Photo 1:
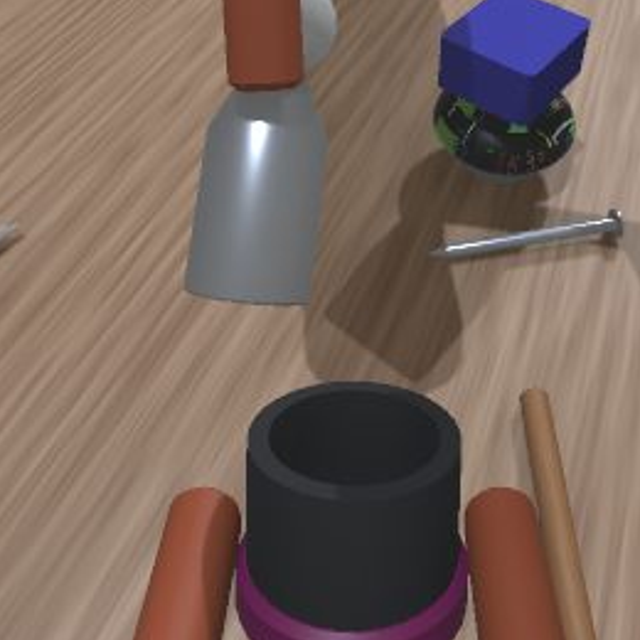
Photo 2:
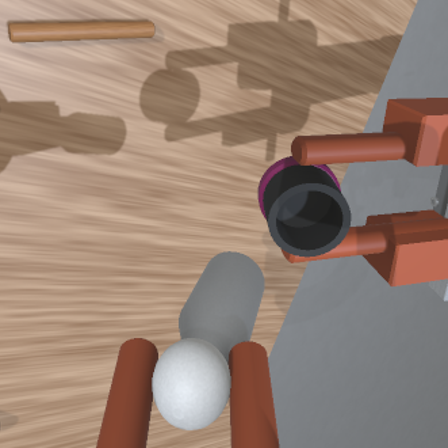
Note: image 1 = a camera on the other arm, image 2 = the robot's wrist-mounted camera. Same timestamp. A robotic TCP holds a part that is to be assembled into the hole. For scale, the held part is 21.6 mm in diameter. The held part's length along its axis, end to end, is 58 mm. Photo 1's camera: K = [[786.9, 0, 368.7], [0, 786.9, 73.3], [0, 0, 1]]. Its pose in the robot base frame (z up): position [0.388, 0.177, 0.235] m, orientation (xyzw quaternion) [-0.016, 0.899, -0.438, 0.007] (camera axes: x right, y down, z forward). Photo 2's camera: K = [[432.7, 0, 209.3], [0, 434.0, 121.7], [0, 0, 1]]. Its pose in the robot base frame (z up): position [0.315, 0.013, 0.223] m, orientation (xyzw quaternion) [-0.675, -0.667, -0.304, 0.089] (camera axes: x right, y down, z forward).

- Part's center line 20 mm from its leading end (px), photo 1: x=262, y=179
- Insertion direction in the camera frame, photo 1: [-0.02, 0.99, 0.10]
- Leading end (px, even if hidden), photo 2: x=234, y=279
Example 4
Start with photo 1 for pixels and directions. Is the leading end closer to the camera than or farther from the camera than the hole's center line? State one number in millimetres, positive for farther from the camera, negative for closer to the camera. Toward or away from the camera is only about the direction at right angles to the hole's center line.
28
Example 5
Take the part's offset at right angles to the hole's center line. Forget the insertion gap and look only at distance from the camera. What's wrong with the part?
Too far from the camera.
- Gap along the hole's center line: 9 mm
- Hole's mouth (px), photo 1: x=354, y=432
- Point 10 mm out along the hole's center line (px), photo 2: x=315, y=236
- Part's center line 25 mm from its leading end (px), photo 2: x=216, y=323
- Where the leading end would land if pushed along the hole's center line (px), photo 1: x=246, y=346
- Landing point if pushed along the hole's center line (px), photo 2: x=233, y=263
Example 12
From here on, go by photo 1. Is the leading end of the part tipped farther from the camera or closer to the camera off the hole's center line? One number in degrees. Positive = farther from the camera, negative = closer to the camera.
-15
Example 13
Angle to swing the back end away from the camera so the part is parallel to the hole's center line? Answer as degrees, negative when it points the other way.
-15
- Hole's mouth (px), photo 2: x=309, y=221
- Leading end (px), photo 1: x=246, y=296
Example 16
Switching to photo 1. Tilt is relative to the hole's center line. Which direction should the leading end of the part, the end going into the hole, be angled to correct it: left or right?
right
